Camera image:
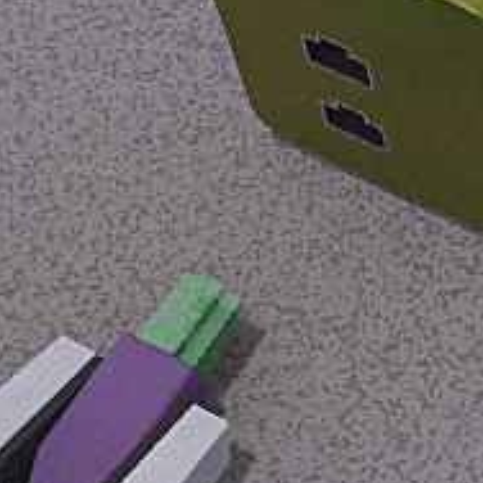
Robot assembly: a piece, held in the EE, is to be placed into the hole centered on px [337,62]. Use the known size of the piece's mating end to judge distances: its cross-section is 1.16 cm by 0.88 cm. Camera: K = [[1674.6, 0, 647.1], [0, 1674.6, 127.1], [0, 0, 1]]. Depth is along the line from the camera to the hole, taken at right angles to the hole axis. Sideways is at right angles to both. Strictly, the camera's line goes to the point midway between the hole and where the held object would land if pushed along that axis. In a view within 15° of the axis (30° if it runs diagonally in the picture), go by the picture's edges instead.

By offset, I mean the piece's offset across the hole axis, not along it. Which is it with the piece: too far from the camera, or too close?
Too far from the camera, 32 mm.
